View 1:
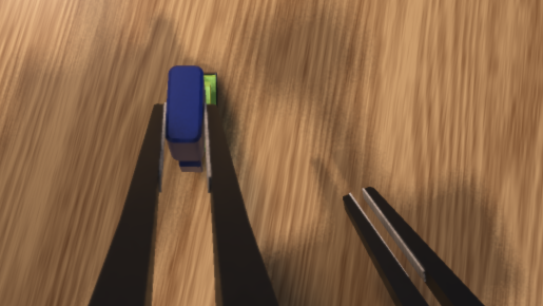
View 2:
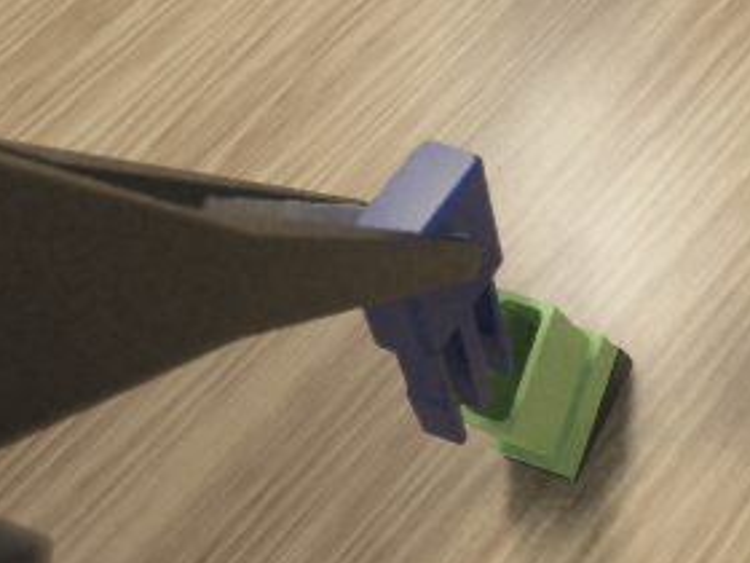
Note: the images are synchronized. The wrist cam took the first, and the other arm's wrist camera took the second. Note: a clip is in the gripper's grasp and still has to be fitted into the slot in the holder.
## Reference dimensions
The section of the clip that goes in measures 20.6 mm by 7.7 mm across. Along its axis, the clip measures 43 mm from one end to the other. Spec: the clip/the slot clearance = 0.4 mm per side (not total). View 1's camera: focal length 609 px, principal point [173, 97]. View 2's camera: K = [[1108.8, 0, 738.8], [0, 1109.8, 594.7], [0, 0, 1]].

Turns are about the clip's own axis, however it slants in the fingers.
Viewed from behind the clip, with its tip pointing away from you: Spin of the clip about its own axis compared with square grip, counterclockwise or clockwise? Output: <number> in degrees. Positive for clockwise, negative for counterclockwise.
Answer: +2
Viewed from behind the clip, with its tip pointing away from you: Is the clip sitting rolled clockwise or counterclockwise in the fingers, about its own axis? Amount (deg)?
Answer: Clockwise, 2°
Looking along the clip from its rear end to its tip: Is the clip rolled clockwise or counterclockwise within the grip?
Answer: Clockwise
